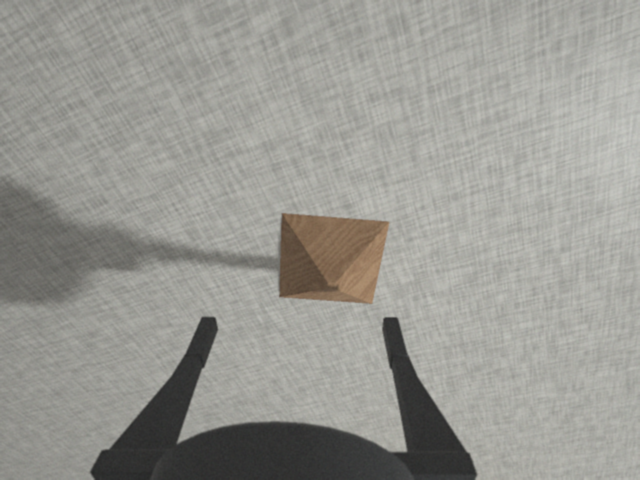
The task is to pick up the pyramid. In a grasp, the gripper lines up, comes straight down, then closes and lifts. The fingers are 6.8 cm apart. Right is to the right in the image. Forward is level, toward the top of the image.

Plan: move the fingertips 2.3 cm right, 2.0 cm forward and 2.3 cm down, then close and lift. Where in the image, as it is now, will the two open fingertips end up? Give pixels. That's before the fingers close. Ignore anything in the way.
(276, 251) and (431, 252)

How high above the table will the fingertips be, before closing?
1.1 cm

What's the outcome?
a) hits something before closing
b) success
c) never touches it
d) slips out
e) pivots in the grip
d

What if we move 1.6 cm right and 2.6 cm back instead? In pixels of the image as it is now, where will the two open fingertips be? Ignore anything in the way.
(261, 366) and (412, 366)

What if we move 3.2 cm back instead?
(228, 373) and (375, 374)

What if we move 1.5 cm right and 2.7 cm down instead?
(263, 282) and (404, 283)
